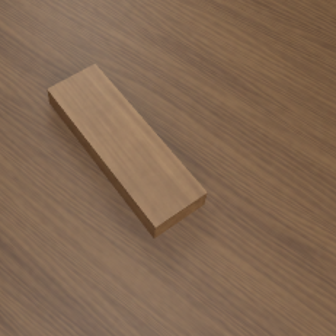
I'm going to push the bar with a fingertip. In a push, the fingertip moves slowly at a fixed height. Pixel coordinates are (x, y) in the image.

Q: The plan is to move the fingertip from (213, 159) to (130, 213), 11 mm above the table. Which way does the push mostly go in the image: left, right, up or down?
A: left

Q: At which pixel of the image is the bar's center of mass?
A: (122, 144)

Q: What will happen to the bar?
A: It slides, and turns clockwise by about 35° (seen from above).
